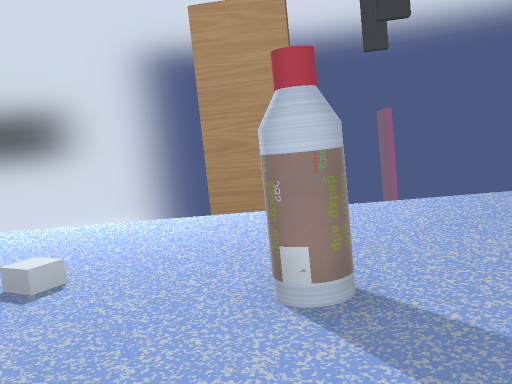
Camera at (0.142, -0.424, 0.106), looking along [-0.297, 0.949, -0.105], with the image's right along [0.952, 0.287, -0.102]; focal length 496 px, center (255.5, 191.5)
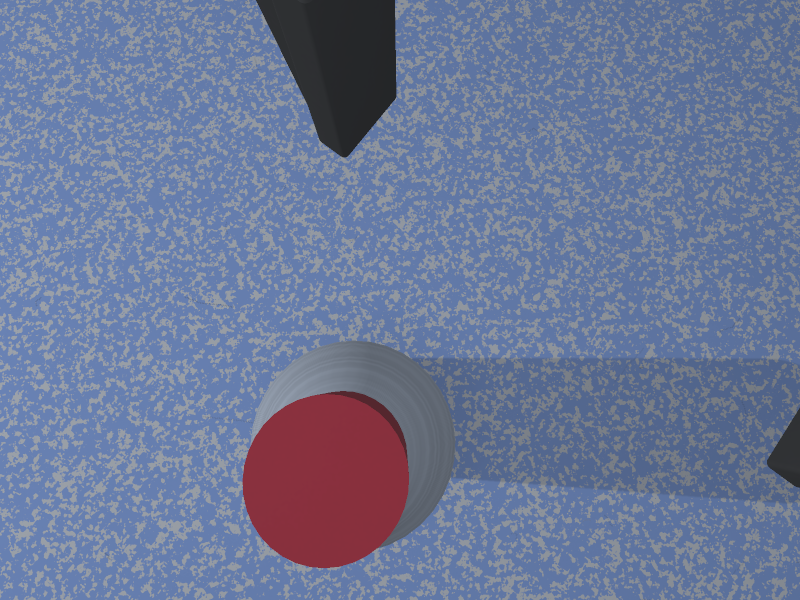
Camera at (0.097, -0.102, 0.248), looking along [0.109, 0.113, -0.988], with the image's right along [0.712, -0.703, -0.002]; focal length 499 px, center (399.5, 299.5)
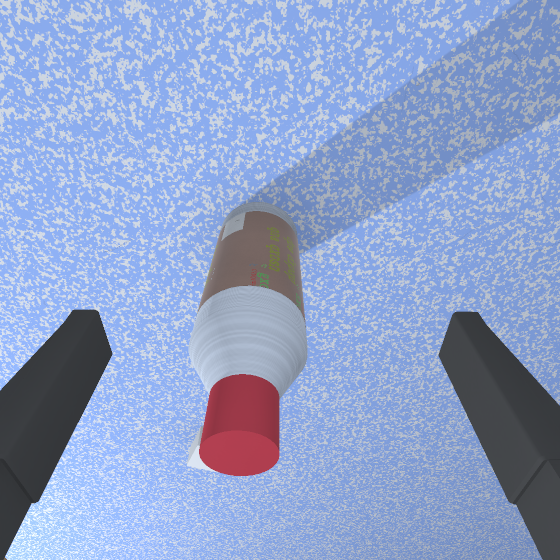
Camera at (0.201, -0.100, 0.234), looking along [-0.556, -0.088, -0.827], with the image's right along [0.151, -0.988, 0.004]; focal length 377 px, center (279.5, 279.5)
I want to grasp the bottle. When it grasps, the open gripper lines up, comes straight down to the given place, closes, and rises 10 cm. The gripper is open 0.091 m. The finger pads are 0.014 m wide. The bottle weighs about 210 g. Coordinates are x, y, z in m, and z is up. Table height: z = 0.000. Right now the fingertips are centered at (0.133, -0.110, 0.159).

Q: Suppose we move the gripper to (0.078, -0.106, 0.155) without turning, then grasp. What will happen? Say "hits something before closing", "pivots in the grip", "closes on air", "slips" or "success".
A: success

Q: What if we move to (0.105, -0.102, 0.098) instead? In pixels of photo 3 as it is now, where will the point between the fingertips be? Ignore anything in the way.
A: (249, 285)

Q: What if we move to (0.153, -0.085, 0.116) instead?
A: (209, 189)

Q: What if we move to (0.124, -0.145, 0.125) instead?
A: (369, 298)

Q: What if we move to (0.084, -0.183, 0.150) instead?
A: (449, 434)

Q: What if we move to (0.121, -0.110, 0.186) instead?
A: (268, 455)

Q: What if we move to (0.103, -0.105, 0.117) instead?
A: (253, 317)

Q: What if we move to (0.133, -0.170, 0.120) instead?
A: (438, 280)

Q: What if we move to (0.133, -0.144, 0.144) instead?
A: (384, 313)
